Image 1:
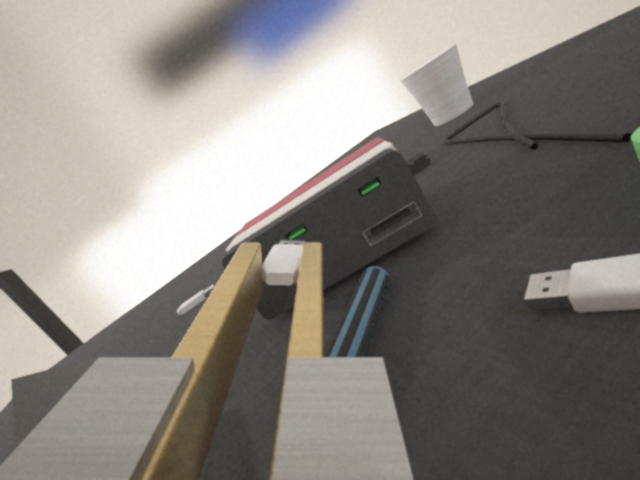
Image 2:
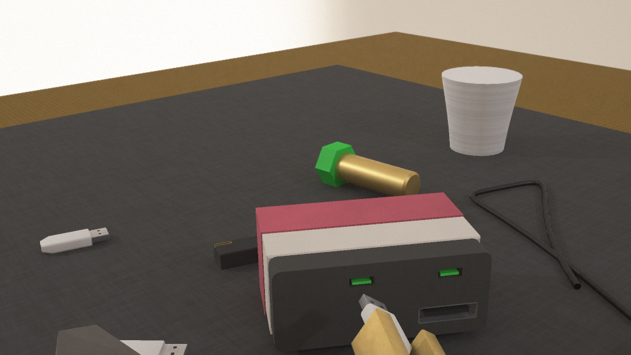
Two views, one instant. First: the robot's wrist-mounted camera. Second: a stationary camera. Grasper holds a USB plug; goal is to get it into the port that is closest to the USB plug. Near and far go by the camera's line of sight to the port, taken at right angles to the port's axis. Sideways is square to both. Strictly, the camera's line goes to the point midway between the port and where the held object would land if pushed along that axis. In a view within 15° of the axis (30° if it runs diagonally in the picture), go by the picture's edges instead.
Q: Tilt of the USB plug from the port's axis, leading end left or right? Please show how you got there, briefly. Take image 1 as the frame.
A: Leading end at (293, 245)
30 mm back along its center line: (284, 266)
If it were straight, that would be at (286, 269)
The difference has a component of 2.9 px left
At about 2.49 px/mm, that's 2.9 / 2.49 = 1.2 mm
Its back end leans asin(1.2 / 30) = 2° that way, so its leading end points right
Final answer: Right
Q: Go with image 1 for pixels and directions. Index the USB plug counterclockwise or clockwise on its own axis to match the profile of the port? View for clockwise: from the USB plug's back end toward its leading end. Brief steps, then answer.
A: Across its leading end, its midline runs from (280, 244) to (305, 245)
Matched to the port, that would run from (282, 251) to (303, 238)
So it's rolled about 33° clockwise
Final answer: Counterclockwise
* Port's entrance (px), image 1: (296, 233)
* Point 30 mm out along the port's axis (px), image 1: (291, 252)
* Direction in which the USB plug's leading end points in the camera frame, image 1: [0.04, -0.28, 0.96]
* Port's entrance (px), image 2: (361, 281)
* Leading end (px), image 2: (371, 302)
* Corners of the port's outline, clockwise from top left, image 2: (349, 278), (374, 276), (374, 285), (349, 287)
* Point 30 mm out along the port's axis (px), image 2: (376, 314)
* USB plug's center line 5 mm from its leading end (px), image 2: (374, 307)
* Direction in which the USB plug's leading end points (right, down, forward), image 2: [-0.16, -0.30, 0.94]
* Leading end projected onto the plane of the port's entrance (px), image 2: (361, 281)
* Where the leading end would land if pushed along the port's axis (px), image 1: (296, 233)
